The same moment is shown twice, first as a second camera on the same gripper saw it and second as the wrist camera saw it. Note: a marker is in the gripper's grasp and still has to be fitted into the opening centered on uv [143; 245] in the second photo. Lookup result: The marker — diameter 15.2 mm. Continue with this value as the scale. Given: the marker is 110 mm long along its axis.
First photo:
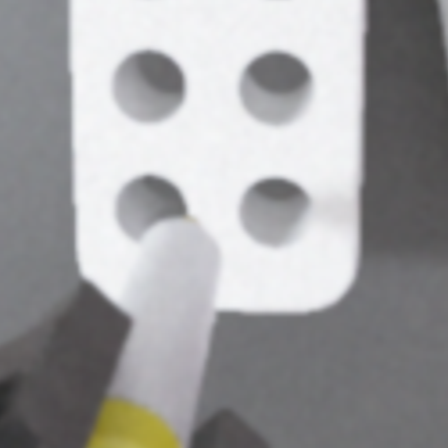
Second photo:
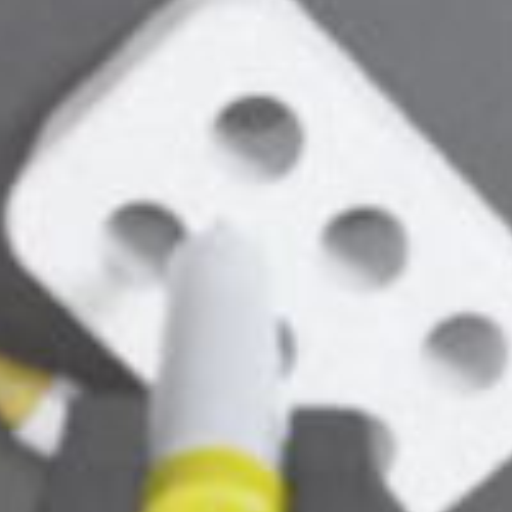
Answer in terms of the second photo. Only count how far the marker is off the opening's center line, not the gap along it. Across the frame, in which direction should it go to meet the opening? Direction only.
left
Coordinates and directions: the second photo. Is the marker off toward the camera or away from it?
toward
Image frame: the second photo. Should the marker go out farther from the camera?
Yes
